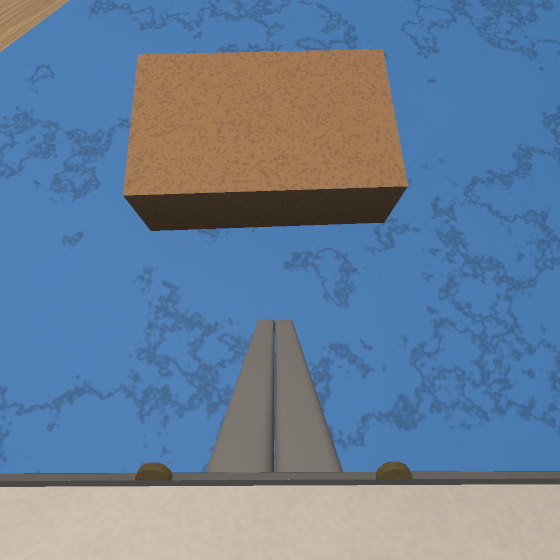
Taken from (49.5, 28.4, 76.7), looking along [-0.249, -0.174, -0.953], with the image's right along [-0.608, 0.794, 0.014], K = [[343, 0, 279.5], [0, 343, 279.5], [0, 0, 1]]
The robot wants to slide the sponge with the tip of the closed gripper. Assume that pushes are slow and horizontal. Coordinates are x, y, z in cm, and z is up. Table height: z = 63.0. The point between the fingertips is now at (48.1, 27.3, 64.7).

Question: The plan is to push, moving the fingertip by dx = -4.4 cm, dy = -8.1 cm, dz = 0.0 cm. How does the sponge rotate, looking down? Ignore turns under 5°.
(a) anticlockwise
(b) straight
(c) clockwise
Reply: c

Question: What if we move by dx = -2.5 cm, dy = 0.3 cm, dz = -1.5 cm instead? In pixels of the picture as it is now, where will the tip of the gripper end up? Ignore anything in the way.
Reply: (318, 298)
